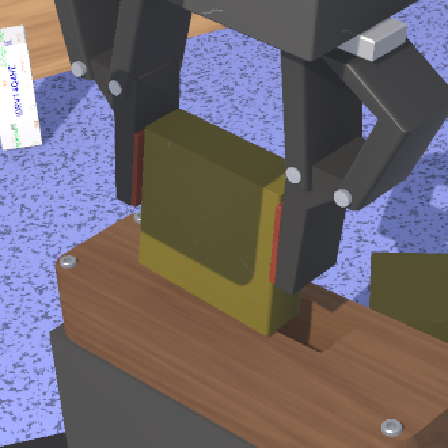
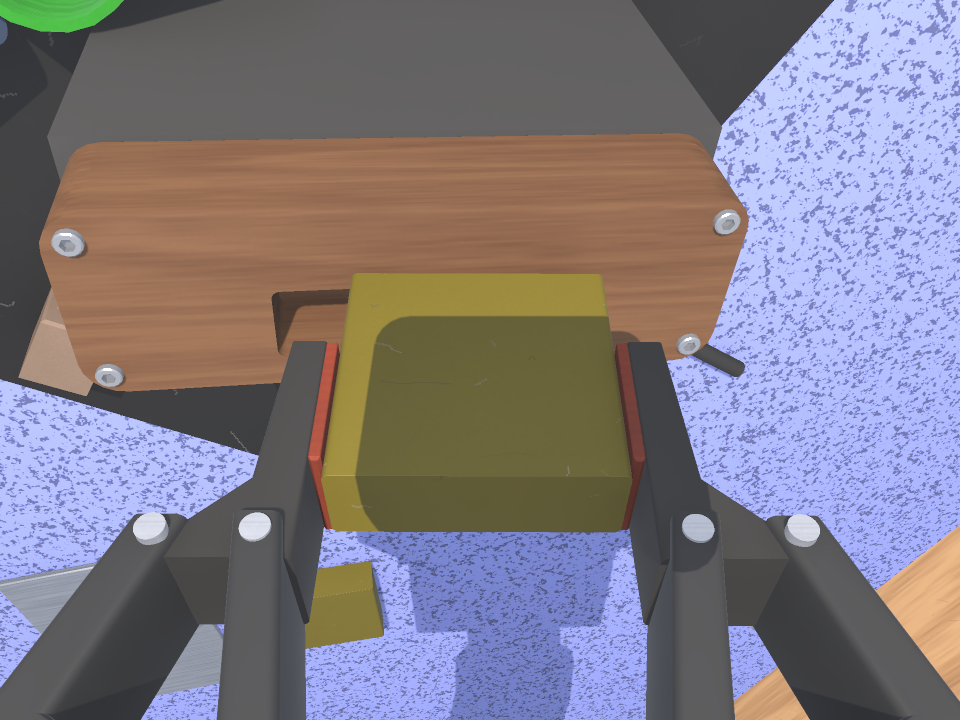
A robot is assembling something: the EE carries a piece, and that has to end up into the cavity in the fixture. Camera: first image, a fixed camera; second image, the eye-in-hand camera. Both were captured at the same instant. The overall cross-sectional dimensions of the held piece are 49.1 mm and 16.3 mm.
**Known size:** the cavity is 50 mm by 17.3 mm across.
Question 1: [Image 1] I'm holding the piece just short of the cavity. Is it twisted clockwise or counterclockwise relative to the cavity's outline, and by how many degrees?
Counterclockwise, 4 degrees.
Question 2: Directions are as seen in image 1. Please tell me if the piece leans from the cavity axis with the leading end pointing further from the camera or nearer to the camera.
Further
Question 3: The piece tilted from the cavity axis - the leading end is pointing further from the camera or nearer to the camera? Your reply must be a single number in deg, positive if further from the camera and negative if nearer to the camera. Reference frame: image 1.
3
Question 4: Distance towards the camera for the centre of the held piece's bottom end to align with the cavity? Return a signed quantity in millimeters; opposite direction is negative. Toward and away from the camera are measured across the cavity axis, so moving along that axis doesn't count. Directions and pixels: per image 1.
6
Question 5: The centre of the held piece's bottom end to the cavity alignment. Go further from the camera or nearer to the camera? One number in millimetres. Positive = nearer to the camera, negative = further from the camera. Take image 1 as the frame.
6
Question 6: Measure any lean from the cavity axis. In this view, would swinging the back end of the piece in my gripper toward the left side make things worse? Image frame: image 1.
No
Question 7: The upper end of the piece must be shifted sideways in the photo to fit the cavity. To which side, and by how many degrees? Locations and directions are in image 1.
Left, 9°
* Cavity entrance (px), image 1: (273, 306)
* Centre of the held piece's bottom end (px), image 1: (217, 286)
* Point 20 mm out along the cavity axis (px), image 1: (267, 248)
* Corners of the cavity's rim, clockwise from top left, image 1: (191, 289), (229, 264), (361, 324), (321, 353)
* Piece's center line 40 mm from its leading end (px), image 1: (225, 173)
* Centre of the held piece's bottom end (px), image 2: (477, 304)
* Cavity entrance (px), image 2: (398, 319)
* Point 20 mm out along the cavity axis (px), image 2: (406, 387)
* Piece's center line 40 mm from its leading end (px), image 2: (476, 466)
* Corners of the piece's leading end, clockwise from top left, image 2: (350, 272), (603, 273), (595, 333), (359, 332)
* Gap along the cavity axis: 4 mm
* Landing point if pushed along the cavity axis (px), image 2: (474, 290)
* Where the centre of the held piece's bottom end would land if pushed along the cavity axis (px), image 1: (218, 298)
